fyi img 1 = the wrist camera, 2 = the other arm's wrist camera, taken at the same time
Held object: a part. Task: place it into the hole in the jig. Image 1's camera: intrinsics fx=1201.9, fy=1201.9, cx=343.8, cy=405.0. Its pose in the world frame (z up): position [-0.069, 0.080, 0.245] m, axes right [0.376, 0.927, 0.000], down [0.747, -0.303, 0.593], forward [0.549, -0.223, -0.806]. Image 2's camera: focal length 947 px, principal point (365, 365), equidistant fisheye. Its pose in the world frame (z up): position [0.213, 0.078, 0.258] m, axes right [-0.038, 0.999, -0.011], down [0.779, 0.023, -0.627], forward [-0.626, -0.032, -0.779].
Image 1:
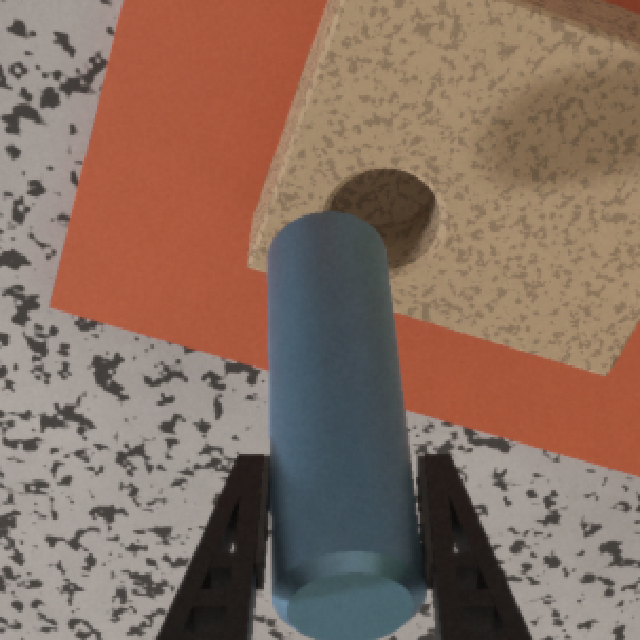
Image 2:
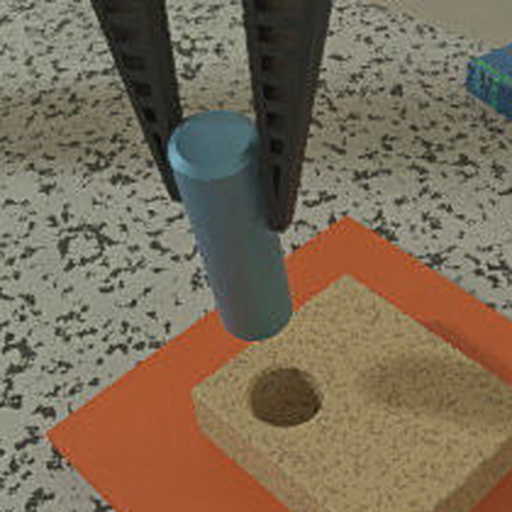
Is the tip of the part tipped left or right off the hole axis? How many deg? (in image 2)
3° right
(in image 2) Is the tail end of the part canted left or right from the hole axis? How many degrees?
3° left
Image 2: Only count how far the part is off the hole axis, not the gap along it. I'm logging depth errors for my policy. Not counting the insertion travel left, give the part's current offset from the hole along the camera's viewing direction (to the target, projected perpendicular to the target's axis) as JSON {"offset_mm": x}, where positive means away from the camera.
{"offset_mm": 12}
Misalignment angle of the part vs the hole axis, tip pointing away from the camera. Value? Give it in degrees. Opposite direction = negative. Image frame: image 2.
10
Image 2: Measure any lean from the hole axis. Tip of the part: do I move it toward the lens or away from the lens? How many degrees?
Toward the lens, 10°
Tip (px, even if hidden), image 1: (326, 252)
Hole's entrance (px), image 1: (384, 223)
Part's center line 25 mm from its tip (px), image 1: (332, 347)
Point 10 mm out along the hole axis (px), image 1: (385, 247)
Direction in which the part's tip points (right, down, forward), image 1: [-0.05, -0.73, 0.68]
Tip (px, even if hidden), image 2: (257, 313)
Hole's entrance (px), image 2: (286, 394)
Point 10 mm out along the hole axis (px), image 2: (284, 373)
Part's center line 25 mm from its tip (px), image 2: (245, 265)
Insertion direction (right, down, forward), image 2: [0.01, 0.63, 0.78]
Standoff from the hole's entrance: 25 mm
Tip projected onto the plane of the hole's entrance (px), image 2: (265, 365)
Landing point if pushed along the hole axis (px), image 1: (328, 191)
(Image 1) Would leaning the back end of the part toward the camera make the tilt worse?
No
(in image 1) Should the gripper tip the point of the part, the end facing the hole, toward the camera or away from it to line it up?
Away from it
